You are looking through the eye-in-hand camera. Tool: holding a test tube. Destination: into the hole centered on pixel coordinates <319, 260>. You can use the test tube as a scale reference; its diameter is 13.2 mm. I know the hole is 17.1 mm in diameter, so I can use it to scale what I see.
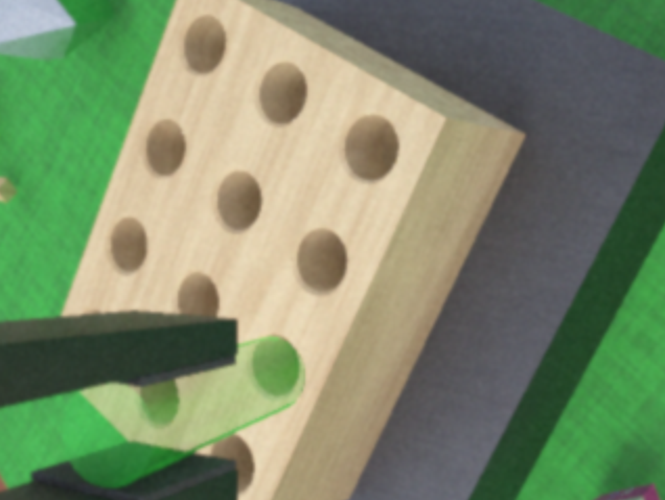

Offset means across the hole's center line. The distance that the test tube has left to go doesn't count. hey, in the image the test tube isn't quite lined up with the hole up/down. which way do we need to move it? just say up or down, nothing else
up
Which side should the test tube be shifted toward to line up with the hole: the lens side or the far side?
the far side
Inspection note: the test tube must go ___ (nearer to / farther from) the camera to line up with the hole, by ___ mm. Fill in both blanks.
Farther from, 35 mm
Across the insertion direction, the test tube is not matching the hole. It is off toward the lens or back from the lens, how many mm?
Toward the lens, 35 mm.
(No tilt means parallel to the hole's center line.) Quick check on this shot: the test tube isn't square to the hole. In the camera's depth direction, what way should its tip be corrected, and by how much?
Toward the camera, 14°
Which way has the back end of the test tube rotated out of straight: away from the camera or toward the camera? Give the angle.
Toward the camera, 14°
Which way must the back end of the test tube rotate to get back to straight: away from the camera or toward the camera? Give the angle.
Away from the camera, 14°
